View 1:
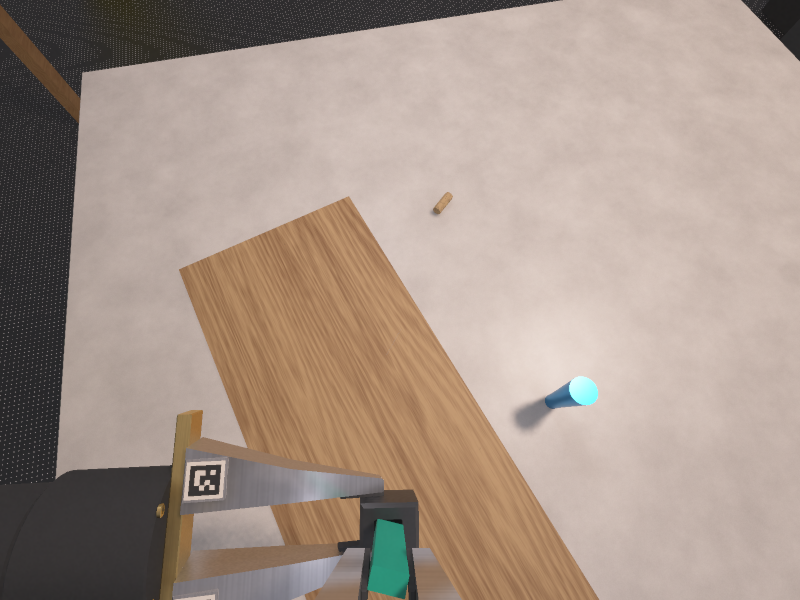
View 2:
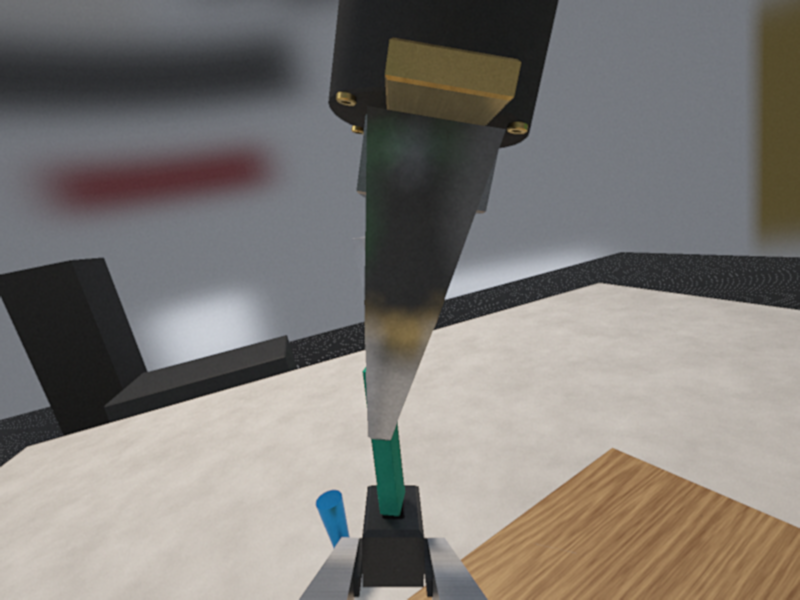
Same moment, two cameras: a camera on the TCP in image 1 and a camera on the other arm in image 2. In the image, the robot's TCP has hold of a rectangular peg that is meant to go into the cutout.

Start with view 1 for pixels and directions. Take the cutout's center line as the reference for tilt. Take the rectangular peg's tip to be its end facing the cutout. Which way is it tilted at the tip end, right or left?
right

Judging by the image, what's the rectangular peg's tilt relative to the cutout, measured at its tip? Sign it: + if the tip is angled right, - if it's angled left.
3°

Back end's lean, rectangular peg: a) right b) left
b

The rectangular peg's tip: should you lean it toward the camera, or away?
toward

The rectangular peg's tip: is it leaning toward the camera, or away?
away

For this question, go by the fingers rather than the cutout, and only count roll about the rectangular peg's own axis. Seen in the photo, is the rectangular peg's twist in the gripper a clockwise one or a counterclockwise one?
It's a clockwise twist.

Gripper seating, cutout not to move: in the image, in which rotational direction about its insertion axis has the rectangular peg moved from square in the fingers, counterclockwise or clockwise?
Clockwise

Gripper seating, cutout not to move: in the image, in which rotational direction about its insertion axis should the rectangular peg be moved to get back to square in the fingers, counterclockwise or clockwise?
Counterclockwise

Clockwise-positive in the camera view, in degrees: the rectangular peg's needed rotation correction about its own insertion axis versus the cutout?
-13°
